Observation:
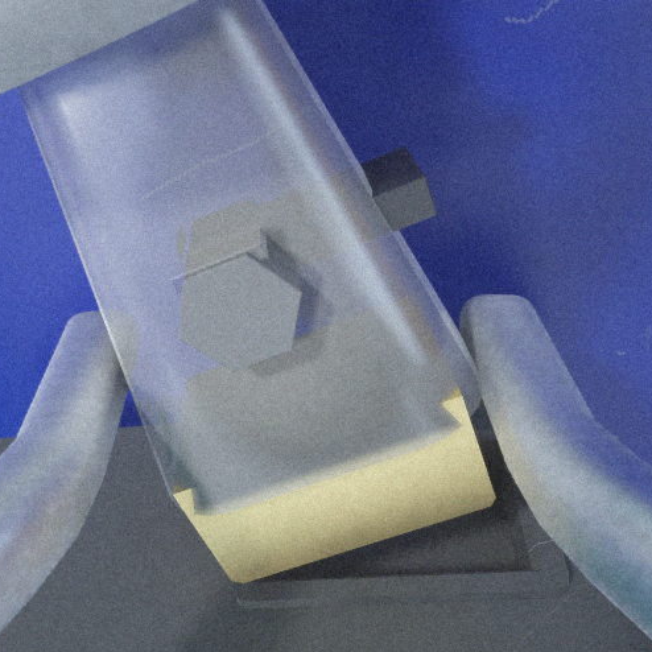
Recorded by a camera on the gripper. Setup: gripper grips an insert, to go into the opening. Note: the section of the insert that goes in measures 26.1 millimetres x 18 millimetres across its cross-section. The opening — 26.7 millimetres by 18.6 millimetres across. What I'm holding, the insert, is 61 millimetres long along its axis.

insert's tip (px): (351, 483)
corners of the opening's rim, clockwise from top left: (280, 450), (501, 433), (532, 563), (263, 575)
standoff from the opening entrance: 5.4 mm

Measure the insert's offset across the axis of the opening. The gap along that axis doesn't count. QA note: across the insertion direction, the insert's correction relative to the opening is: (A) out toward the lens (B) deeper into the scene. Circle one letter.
B

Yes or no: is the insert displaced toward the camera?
Yes

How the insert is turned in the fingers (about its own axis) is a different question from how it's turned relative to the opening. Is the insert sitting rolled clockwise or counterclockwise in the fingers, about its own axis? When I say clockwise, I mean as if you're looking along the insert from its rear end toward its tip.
counterclockwise
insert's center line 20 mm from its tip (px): (279, 333)
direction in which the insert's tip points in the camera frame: [0.38, 0.77, 0.52]

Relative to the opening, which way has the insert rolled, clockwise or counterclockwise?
counterclockwise

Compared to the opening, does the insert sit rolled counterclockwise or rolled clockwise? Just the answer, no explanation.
counterclockwise

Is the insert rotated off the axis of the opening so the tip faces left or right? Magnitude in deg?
11 degrees right

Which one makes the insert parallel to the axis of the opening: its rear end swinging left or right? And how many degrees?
11 degrees right

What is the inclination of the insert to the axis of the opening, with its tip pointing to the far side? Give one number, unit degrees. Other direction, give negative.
-1
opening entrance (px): (390, 499)
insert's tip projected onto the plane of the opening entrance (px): (357, 518)
